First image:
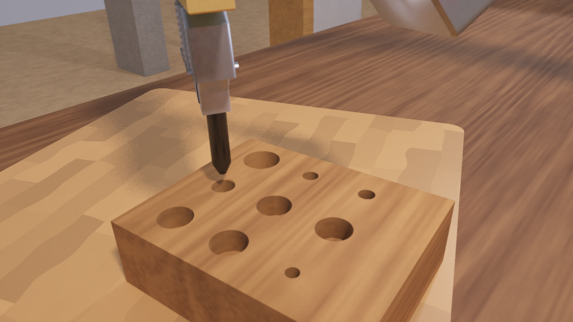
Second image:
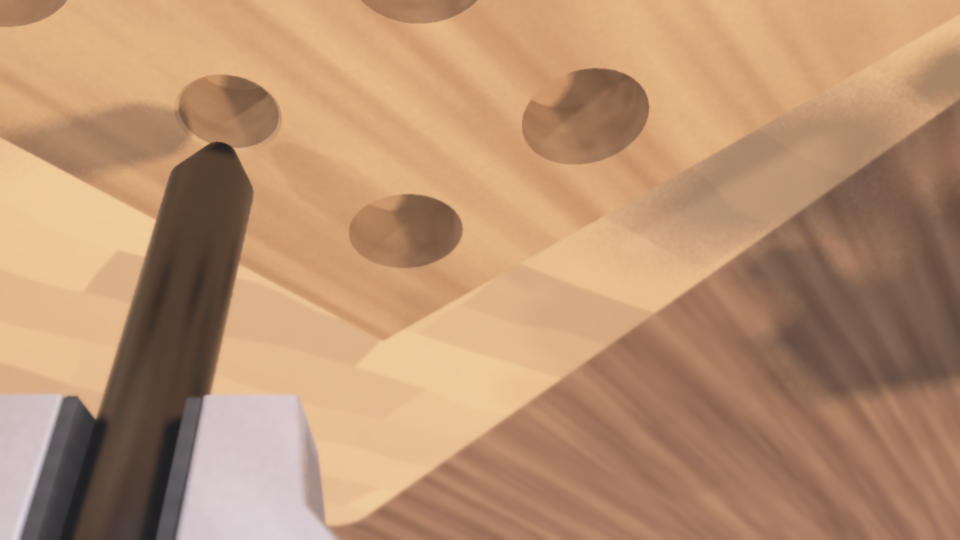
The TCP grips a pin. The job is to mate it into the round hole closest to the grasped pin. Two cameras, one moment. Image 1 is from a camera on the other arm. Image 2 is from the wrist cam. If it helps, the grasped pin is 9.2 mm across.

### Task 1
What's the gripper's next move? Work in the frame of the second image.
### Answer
Tilt the pin's tail end 5.2 degrees to the right, pivoting on its leading end. Then guide it straight in.

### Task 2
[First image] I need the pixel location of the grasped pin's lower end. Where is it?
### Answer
(222, 172)

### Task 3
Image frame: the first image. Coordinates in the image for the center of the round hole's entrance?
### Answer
(222, 185)

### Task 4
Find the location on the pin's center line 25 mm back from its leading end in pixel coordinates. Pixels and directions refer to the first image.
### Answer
(217, 124)

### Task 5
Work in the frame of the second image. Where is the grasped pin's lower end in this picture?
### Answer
(220, 153)

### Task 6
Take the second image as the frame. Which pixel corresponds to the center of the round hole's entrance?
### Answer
(228, 115)

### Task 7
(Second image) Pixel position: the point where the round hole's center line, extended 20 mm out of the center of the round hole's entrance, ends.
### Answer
(213, 243)

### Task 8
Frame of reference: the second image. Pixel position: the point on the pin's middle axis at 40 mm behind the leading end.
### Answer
(136, 478)

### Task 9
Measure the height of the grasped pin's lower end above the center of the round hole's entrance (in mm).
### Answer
6.9 mm

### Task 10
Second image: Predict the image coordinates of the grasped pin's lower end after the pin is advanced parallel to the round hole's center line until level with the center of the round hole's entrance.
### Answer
(225, 112)

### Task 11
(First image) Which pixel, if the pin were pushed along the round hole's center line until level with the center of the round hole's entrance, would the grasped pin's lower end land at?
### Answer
(224, 185)
